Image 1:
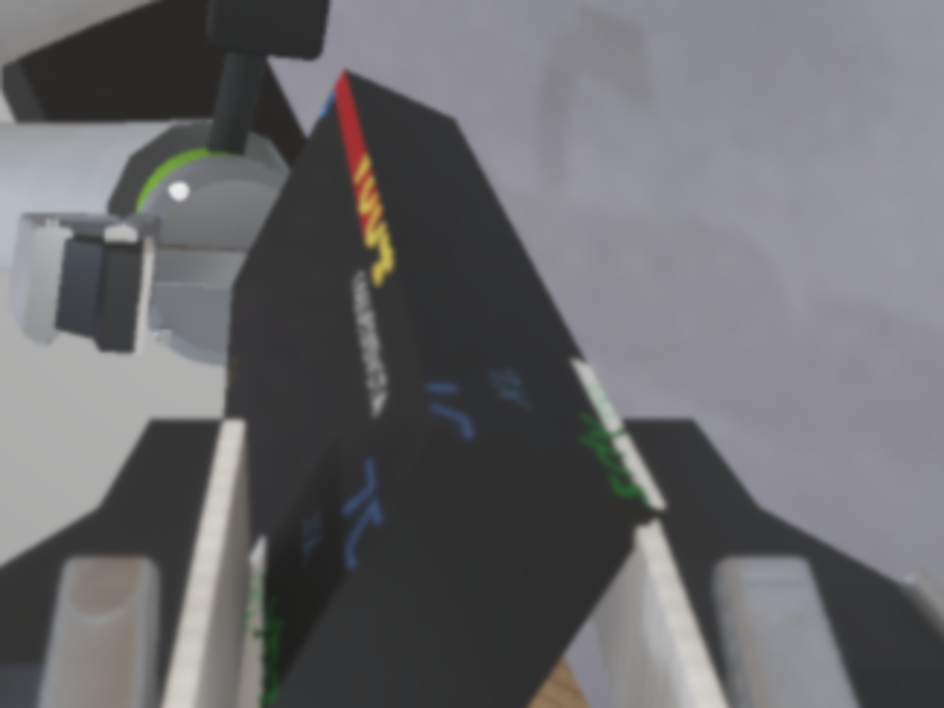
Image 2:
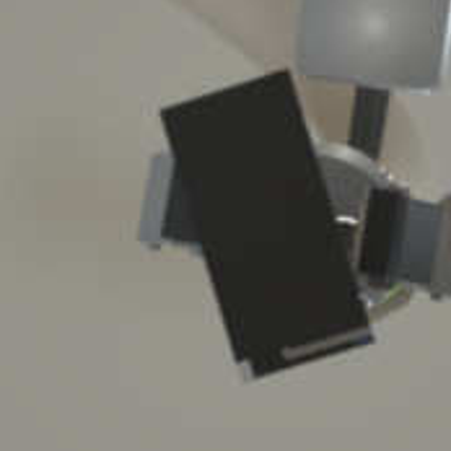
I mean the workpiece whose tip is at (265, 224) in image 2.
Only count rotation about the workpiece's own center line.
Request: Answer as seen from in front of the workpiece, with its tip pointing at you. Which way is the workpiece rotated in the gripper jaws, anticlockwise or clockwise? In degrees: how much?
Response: 27 degrees anticlockwise

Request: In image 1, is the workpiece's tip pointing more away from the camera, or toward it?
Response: away

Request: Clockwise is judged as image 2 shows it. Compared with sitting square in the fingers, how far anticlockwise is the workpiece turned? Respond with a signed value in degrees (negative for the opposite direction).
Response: 27
